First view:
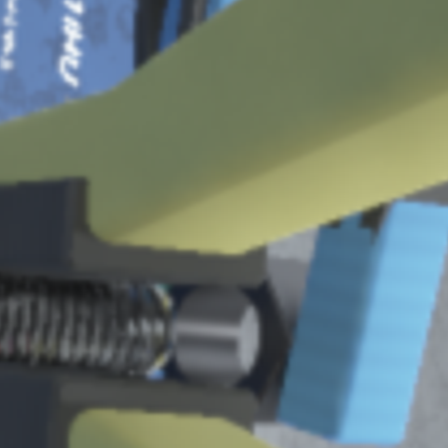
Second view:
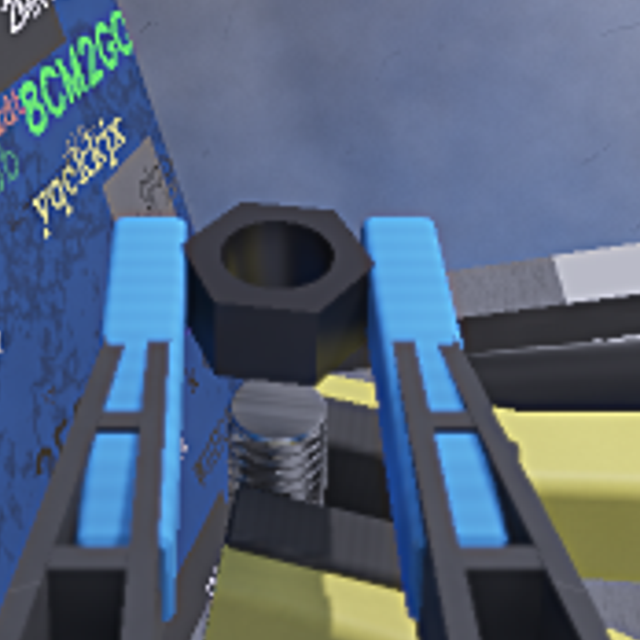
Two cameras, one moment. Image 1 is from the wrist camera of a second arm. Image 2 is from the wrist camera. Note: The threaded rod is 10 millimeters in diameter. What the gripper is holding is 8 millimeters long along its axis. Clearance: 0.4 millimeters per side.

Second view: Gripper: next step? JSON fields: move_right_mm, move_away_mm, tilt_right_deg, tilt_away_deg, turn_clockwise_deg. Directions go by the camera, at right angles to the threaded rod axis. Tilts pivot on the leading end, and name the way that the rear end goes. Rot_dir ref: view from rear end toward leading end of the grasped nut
{"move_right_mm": 0.3, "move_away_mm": -0.1, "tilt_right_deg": 0, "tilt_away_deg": 0, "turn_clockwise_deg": 0}
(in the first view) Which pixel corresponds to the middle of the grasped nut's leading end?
(214, 335)
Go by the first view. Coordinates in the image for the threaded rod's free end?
(139, 328)
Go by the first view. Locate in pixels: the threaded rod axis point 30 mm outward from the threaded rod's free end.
(374, 348)
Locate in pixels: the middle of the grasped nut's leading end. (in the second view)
(276, 327)
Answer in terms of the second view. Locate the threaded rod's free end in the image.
(277, 405)
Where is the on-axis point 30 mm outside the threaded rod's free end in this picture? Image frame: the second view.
(282, 142)
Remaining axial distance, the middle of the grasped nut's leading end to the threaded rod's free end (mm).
9 mm
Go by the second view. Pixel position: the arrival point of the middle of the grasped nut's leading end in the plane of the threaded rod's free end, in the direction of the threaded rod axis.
(274, 405)
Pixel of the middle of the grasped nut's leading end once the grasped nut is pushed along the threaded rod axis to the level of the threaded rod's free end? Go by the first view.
(137, 329)
